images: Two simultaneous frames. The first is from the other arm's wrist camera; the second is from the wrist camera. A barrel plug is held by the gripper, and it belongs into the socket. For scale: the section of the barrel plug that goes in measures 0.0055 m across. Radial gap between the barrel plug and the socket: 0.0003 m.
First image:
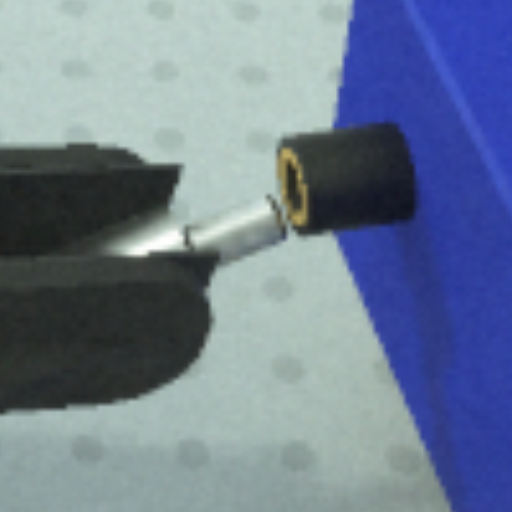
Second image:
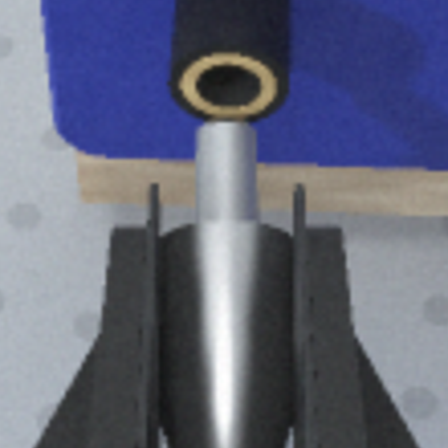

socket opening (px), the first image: [292, 186]
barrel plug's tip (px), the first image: [281, 214]
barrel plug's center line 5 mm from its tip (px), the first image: [239, 231]
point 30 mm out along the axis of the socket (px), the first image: [22, 226]
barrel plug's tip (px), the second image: [226, 124]
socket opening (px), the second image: [228, 86]
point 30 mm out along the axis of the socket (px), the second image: [212, 375]
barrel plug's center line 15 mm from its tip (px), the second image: [226, 284]
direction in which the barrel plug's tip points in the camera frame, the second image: [0.00, -0.92, 0.38]
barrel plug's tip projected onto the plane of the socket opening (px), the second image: [227, 118]
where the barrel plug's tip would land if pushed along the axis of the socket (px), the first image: [288, 213]

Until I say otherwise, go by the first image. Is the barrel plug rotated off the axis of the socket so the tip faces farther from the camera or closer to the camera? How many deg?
14° closer

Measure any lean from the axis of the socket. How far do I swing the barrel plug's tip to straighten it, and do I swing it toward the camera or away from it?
14°, away from the camera

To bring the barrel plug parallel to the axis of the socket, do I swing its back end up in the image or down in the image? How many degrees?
14° up

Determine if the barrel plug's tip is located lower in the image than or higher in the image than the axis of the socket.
lower

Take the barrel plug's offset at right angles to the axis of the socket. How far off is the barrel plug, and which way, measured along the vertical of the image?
2.7 mm toward the bottom

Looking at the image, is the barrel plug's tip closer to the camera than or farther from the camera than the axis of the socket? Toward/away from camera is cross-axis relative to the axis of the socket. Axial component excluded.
farther

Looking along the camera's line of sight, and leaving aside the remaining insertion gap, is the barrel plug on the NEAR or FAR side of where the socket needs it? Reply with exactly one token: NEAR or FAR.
FAR
